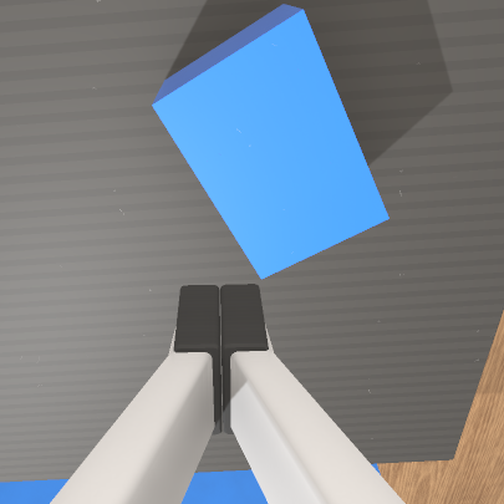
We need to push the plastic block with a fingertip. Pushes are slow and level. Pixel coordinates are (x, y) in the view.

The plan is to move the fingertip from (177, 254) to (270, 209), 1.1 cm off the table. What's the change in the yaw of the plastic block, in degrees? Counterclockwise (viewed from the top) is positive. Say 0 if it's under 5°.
30
